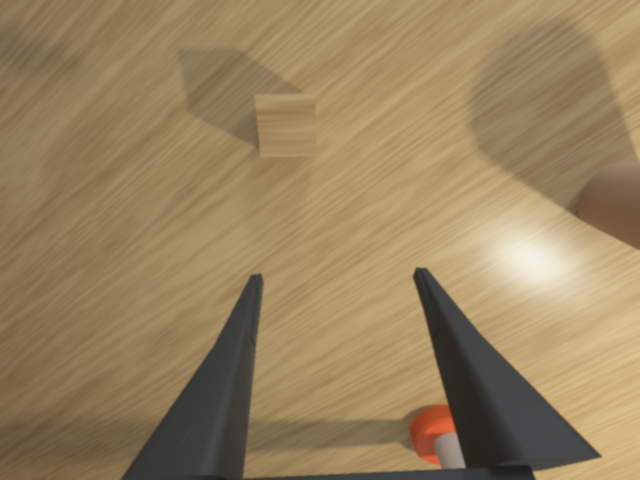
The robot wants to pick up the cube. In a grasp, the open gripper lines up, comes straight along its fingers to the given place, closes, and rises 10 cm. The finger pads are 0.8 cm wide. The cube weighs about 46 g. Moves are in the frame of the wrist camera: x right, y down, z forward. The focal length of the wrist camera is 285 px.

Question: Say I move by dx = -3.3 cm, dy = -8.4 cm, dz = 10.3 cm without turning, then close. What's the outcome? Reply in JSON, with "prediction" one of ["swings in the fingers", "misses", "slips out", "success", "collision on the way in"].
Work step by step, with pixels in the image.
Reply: Open fingertips: (248, 163) and (336, 160)
Their height above the table: 1.2 cm
Way in: clear.
Between the pads: nothing. They close 0.4 cm to the side of it.
Answer: {"prediction": "misses"}

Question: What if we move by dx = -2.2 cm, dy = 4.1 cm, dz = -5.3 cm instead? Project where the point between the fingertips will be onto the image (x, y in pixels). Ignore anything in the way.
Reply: (279, 423)
